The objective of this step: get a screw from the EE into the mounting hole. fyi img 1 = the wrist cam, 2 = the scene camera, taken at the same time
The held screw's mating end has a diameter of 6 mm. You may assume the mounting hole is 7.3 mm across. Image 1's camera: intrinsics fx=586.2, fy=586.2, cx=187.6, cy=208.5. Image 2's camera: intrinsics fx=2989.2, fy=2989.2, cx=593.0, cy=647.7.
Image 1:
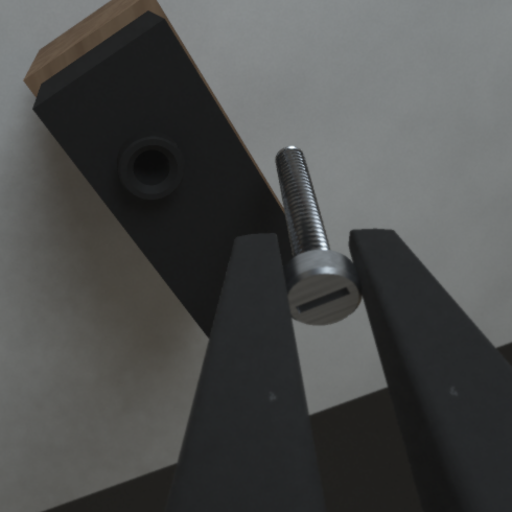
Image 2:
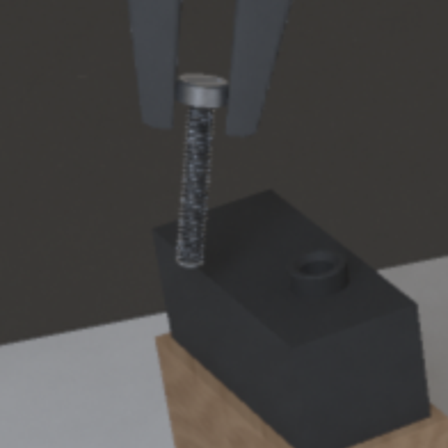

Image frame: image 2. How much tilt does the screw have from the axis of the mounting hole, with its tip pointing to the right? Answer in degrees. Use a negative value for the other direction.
-13

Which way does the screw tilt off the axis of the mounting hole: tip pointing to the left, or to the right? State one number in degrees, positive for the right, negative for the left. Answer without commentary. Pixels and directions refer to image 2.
-13

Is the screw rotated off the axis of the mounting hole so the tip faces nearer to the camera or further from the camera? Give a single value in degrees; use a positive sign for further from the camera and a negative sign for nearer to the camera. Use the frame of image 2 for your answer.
-12

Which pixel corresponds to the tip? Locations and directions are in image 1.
x=289, y=158

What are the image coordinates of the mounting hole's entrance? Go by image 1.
x=152, y=169

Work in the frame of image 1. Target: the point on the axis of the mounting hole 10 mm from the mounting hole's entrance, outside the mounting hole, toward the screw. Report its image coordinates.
x=158, y=186

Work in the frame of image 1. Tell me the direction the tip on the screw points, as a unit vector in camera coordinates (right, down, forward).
[0.03, -0.58, 0.82]

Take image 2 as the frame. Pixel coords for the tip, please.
x=189, y=263

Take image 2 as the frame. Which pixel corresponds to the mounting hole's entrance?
x=316, y=262

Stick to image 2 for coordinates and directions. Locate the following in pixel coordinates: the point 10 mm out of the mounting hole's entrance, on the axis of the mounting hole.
x=310, y=221

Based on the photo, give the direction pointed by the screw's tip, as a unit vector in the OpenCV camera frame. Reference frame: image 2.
[-0.12, 0.92, 0.37]

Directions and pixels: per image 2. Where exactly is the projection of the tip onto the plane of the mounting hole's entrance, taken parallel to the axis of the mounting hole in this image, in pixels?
x=191, y=274

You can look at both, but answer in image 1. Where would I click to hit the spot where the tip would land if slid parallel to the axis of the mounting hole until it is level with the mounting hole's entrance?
x=285, y=154

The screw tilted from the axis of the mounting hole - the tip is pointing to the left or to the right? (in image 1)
right
